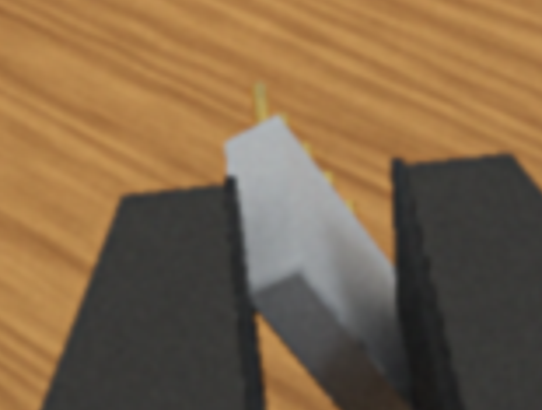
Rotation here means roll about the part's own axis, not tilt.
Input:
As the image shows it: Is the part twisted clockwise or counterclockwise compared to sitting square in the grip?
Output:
Counterclockwise

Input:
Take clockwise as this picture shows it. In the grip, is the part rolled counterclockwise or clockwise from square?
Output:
Counterclockwise

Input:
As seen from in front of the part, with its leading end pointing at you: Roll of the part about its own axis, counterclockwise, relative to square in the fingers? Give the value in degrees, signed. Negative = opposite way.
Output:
-25

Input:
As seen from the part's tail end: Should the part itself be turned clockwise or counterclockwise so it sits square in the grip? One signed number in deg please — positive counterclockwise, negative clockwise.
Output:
-25
